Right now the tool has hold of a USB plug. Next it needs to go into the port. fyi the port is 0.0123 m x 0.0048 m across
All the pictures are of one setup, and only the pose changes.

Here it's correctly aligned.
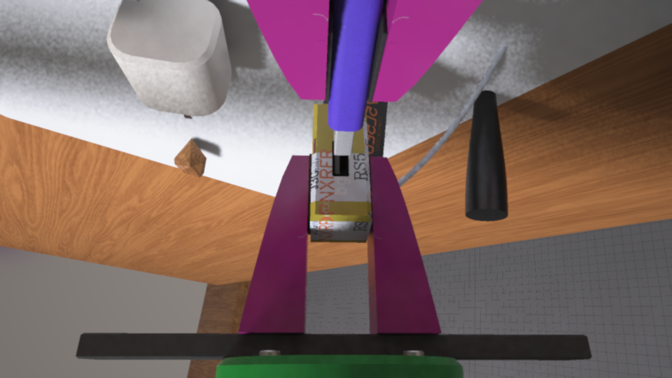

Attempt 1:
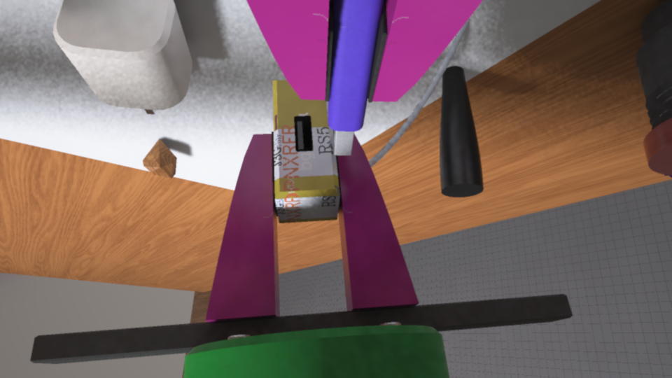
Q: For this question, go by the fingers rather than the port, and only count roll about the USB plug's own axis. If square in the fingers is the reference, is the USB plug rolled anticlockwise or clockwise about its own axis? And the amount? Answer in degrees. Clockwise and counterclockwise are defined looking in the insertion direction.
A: 0 degrees
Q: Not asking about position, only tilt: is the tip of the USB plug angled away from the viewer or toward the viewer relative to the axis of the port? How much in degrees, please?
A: 0 degrees
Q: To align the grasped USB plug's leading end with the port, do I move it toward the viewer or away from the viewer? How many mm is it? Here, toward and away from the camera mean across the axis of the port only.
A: 3.1 mm away
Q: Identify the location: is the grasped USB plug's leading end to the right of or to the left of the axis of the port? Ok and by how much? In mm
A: 10.7 mm right

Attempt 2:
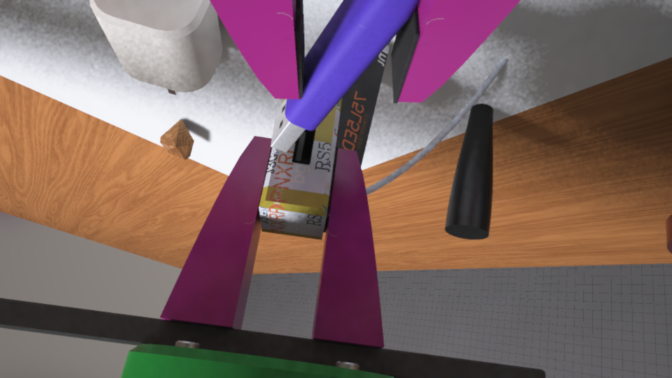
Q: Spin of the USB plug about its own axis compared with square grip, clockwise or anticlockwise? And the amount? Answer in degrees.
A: 3 degrees clockwise
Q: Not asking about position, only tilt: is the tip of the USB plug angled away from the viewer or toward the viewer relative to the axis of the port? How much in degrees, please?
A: 2 degrees toward
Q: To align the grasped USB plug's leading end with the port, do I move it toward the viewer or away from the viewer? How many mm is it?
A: 1.4 mm toward
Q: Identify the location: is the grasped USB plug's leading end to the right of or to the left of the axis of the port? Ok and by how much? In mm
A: 6.1 mm left

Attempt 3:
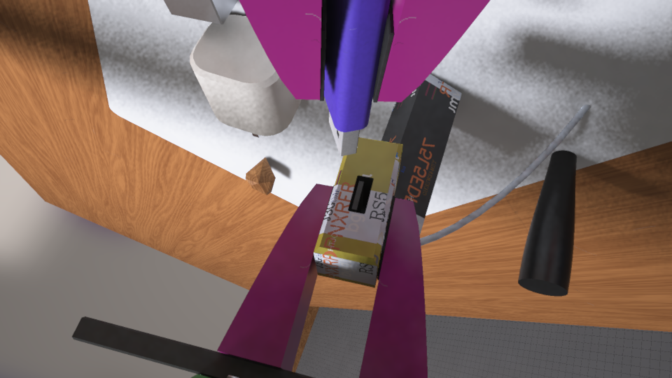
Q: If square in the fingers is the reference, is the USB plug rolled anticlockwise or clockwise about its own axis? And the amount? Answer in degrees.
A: 15 degrees anticlockwise
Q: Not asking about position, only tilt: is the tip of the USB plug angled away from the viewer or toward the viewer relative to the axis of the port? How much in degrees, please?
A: 5 degrees away
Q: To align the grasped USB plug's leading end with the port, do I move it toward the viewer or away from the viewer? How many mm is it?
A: 10.5 mm toward
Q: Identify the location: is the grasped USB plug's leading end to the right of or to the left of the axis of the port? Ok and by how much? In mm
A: 4.9 mm left
